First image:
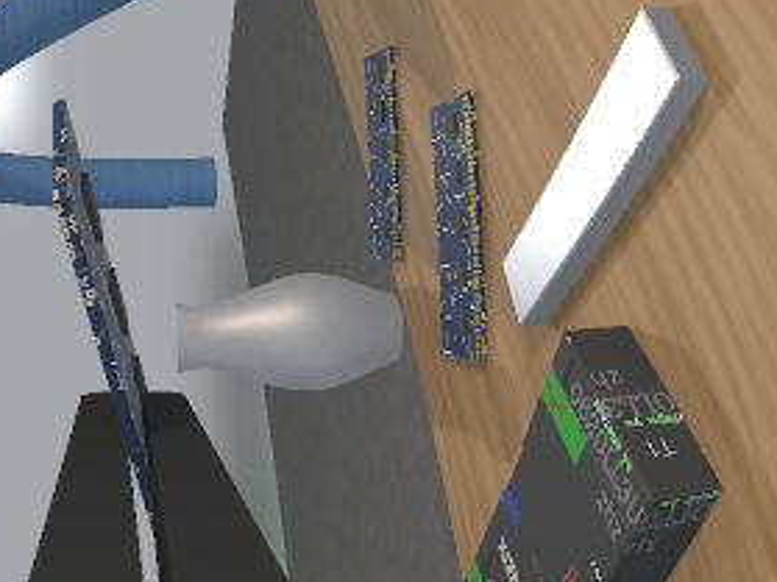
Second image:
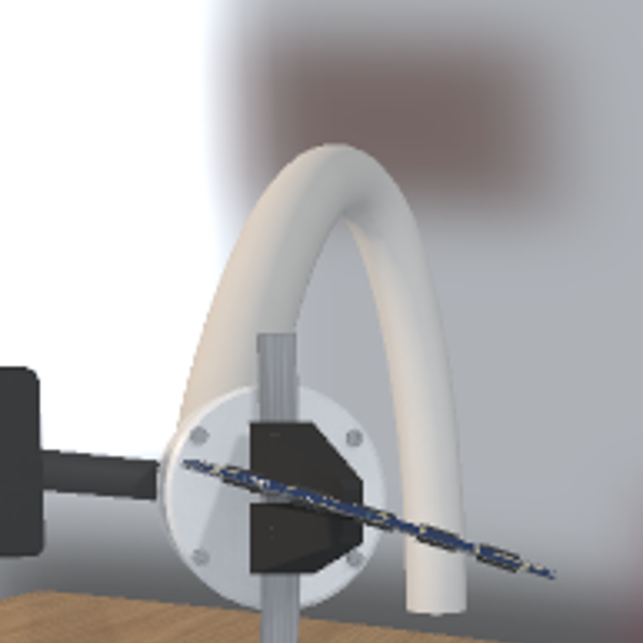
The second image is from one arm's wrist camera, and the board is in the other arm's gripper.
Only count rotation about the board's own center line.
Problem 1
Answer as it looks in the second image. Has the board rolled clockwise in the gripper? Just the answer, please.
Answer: Yes
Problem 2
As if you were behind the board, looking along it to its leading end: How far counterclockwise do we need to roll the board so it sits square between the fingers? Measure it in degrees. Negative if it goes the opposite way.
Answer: -15
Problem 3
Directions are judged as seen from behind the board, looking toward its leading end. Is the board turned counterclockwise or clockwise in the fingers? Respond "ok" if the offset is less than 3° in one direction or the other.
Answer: Counterclockwise
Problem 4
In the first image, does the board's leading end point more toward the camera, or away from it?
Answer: Away
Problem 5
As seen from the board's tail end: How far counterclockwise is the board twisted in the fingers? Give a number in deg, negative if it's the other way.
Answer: 15
